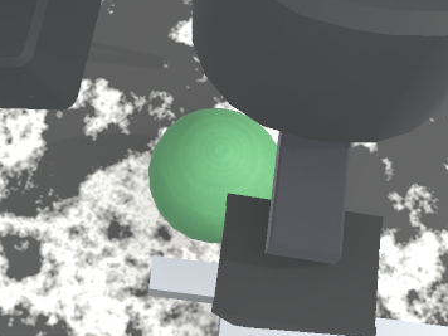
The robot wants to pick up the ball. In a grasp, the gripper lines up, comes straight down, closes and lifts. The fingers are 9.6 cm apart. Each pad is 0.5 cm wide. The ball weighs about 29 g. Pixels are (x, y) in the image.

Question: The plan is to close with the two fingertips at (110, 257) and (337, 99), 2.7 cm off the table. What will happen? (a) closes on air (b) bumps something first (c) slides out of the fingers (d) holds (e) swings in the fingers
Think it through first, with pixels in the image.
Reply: Way in: clear.
The fingers overlap it by 1.9 cm from their tips.
Width at the pads: 4.3 cm
Once gripped, the pads press on it about 15° from head-on.
Weight: about 29 g
Center of mass: (215, 175), 0.4 cm horizontally from the middle of where it's gripped
The pads can hold that.
Answer: d
